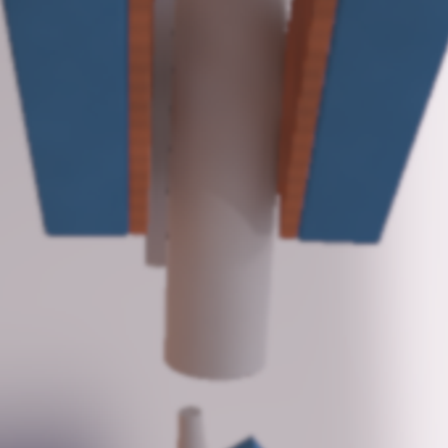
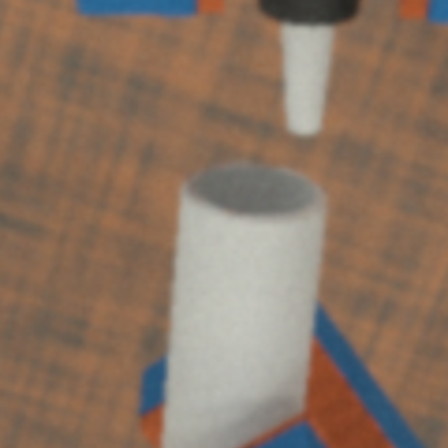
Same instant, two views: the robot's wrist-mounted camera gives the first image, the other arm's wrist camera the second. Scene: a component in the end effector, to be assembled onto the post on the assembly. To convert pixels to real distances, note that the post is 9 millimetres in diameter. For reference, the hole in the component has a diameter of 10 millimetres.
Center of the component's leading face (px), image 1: (215, 362)
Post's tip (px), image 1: (189, 411)
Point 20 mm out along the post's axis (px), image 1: (181, 248)
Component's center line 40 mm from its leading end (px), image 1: (230, 17)
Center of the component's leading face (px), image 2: (255, 189)
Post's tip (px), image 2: (303, 126)
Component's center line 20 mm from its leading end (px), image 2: (234, 402)
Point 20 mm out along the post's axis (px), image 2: (295, 333)
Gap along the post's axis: 4.3 mm
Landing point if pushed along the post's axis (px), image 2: (256, 142)
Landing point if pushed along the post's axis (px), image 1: (216, 395)
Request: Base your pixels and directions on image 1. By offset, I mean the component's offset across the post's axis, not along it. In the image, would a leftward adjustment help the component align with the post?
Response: Yes
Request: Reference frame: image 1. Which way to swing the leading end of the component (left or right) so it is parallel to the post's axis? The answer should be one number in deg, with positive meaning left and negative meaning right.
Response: -4.5
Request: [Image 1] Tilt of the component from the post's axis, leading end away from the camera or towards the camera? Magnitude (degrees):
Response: Towards, 3.7°
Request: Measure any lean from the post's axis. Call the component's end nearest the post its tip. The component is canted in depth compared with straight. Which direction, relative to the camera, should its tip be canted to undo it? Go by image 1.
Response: Away from the camera
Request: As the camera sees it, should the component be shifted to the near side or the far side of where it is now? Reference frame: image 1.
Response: the near side
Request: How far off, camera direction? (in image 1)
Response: 3.8 mm too far from the camera.
